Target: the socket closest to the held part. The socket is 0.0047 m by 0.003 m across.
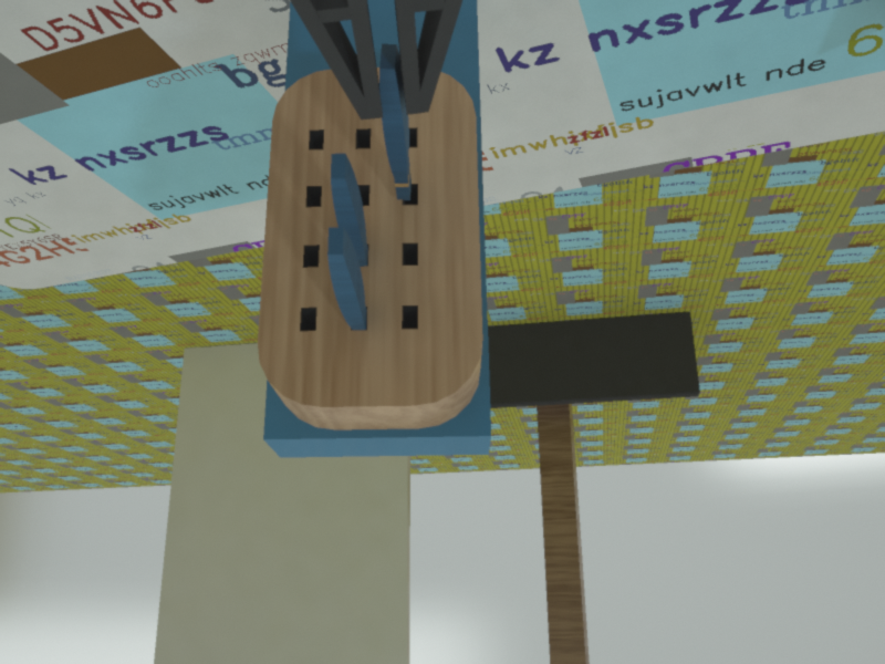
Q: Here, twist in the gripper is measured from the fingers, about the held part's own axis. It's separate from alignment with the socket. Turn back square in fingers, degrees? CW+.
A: -10°
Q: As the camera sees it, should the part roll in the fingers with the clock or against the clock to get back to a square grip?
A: against the clock
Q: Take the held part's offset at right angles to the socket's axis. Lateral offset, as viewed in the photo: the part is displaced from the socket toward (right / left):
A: Left
